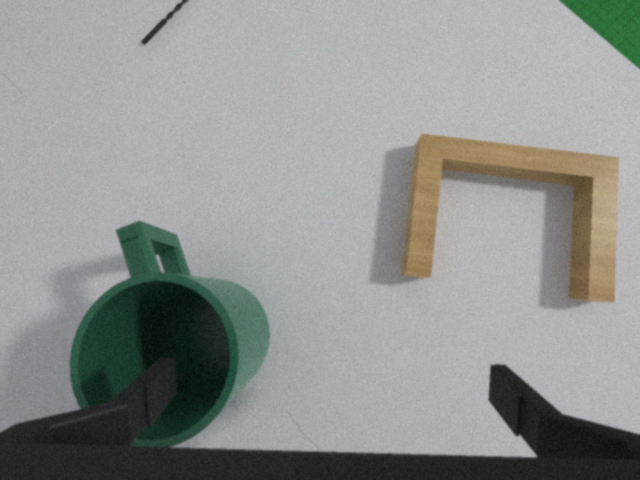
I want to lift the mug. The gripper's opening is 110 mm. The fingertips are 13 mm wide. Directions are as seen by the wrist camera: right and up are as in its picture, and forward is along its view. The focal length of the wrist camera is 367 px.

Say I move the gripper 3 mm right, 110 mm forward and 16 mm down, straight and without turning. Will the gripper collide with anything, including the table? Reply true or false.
true

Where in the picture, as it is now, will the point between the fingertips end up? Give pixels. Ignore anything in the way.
(330, 339)

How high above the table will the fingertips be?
-16 mm

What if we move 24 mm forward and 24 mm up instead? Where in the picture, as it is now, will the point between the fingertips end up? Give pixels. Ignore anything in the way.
(328, 299)

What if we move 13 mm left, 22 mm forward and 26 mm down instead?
(298, 422)
